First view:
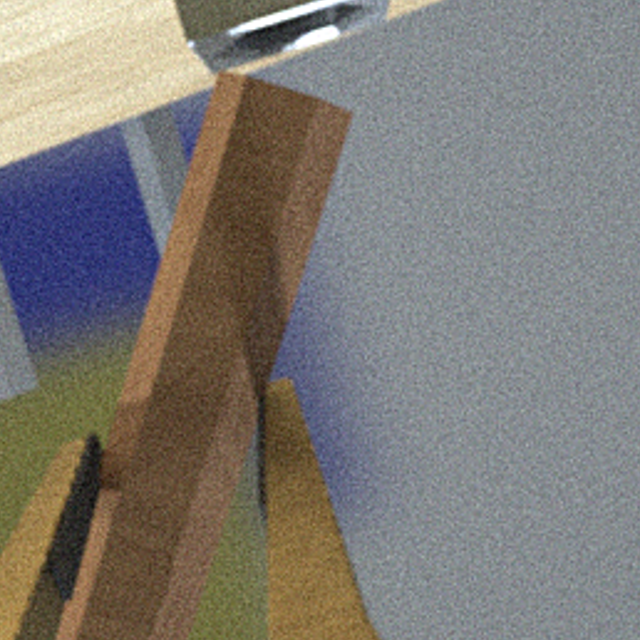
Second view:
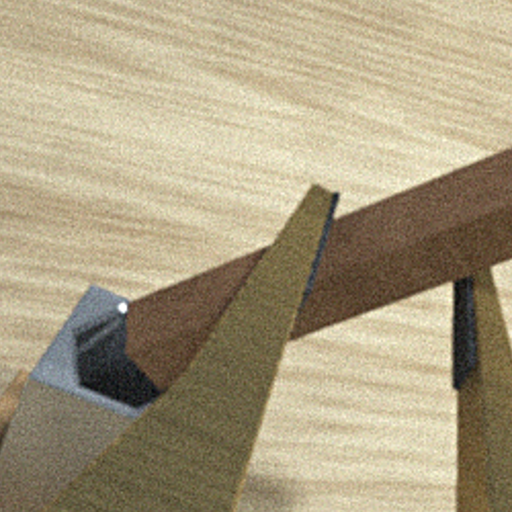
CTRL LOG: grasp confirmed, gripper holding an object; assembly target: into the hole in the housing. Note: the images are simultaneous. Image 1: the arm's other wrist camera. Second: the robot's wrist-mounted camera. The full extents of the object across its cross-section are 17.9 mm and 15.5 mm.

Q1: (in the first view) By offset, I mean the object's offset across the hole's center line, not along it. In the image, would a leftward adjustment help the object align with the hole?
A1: No
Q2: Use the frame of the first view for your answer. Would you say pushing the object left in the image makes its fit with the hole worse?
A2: Yes
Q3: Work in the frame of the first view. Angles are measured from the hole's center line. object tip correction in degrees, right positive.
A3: -34.3
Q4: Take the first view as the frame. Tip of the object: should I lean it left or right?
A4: Left.
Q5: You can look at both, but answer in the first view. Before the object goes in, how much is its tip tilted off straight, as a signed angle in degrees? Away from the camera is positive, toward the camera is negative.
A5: -3.9°
